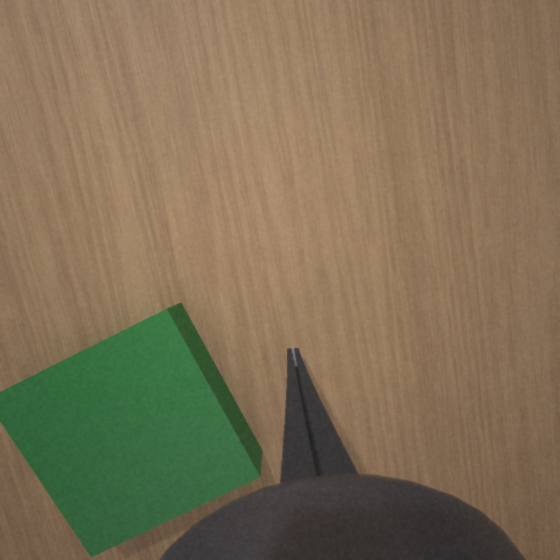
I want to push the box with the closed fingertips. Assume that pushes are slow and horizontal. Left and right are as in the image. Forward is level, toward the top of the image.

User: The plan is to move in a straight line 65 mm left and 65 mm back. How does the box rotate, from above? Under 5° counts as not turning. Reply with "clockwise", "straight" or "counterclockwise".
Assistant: clockwise
